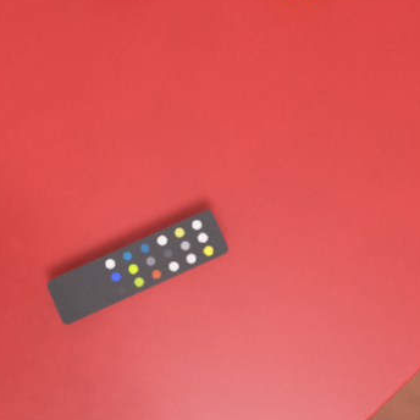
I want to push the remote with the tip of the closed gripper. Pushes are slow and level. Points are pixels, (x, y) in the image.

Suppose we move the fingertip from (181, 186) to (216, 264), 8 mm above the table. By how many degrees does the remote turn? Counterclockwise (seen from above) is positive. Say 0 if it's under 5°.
-34
